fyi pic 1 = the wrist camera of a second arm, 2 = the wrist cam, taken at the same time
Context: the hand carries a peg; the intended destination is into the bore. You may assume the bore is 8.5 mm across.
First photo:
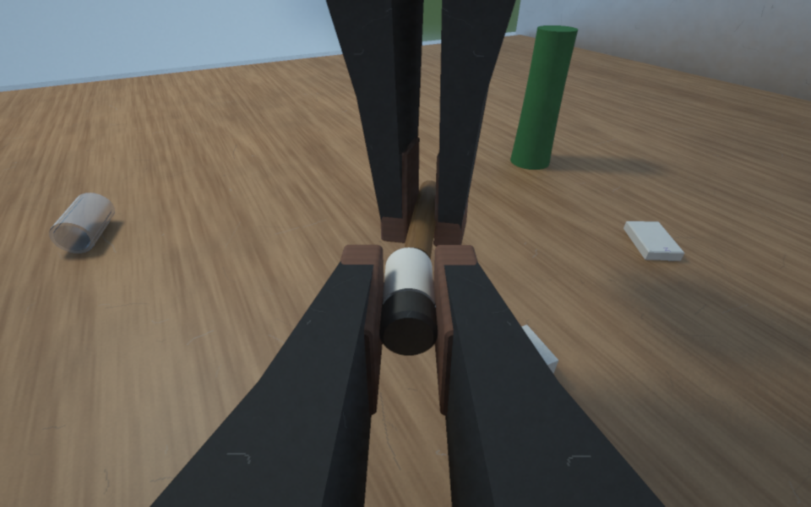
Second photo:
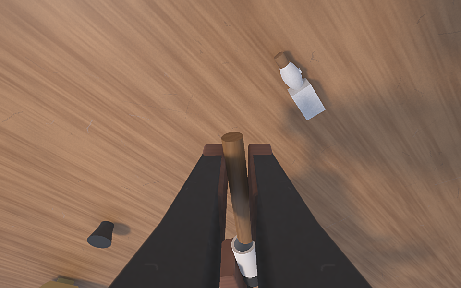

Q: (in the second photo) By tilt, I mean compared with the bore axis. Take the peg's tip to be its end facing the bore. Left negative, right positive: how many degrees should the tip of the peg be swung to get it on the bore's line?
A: 6°

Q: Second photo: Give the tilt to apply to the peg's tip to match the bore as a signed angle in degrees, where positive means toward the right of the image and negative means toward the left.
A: +6°

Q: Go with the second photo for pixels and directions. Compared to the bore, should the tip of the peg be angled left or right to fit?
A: Right.

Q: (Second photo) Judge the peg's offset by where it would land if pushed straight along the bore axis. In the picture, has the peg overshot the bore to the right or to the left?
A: It has overshot to the right.

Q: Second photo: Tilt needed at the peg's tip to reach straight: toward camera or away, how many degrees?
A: Toward, 2°

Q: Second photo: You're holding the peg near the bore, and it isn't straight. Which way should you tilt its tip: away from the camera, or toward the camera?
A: toward
